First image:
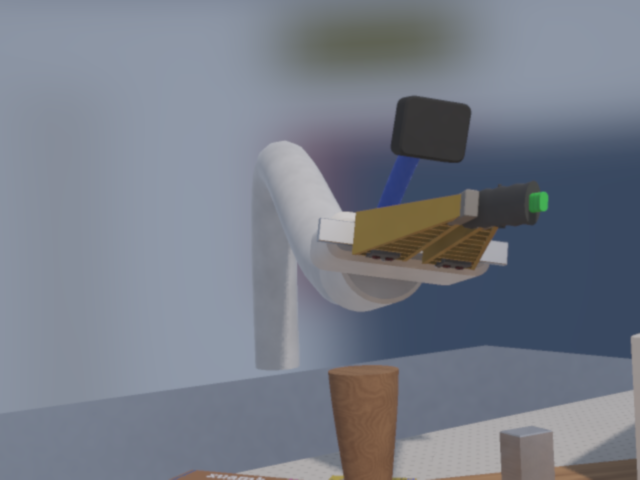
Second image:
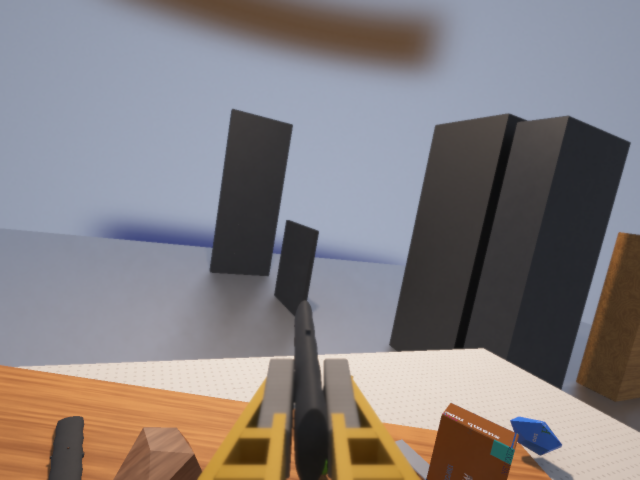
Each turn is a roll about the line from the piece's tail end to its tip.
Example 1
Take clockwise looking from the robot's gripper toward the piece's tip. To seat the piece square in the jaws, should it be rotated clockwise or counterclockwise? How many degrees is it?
counterclockwise, 4.3°
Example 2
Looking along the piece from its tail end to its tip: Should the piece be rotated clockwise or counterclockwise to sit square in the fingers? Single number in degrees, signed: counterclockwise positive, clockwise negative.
4.3
